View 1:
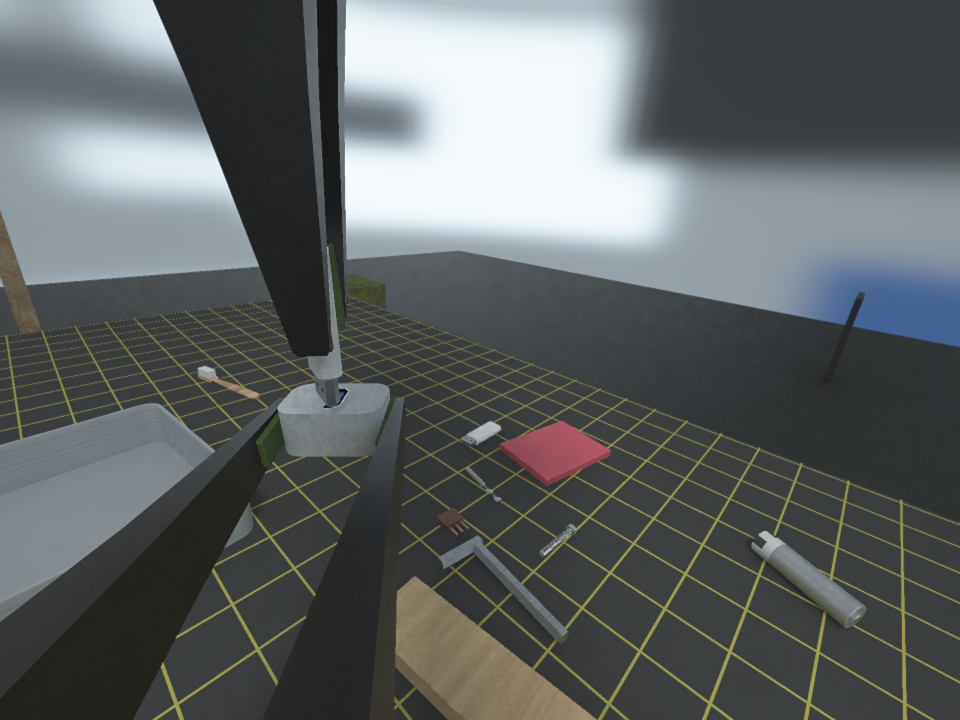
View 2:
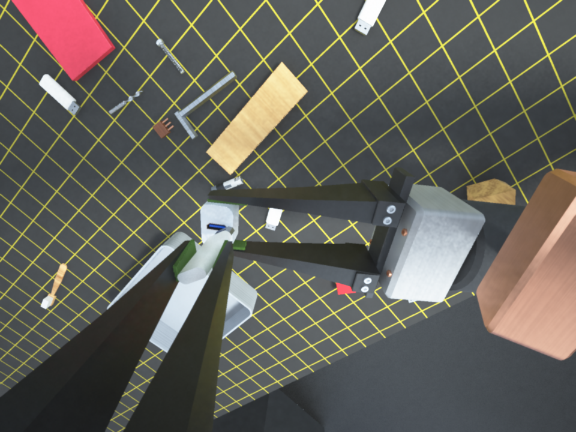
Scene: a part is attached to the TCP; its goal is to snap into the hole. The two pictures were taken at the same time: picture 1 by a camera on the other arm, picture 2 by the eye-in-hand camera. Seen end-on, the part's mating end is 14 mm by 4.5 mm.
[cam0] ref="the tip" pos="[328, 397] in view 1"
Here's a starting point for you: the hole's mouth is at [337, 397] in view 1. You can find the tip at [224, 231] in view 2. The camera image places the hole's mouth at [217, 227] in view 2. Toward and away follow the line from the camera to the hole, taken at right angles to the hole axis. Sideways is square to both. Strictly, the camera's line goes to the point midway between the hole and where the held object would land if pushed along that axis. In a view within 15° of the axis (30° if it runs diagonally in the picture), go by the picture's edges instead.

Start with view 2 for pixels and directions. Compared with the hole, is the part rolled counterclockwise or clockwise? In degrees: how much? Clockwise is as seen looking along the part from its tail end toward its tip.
counterclockwise, 34 degrees
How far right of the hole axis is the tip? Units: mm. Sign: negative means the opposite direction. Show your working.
Tip at [224, 231], hole at [217, 227]
Gap along the axis ≈ 3.3 mm
Pushed straight in, it lands at [226, 228]
Its miss has a component of 8.6 px right
Scale that way ≈ 1.48 px/mm
Offset = 8.6 / 1.48 = 5.8 mm
Answer: 5.8
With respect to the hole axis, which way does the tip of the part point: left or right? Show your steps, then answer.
Tip at [224, 231]
30 mm back along its center line: [205, 256]
If it were straight, that would be at [209, 257]
The difference has a component of 2.9 px left
At about 1.78 px/mm, that's 2.9 / 1.78 = 1.6 mm
Its tail end leans asin(1.6 / 30) = 3° that way, so its tip points right
Answer: right
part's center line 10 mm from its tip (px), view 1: [325, 368]
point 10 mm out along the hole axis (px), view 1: [333, 370]
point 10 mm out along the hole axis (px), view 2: [212, 234]
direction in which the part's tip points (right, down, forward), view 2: [0.14, -0.43, 0.89]
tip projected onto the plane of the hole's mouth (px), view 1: [330, 406]
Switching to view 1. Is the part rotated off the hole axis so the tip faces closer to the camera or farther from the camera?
closer
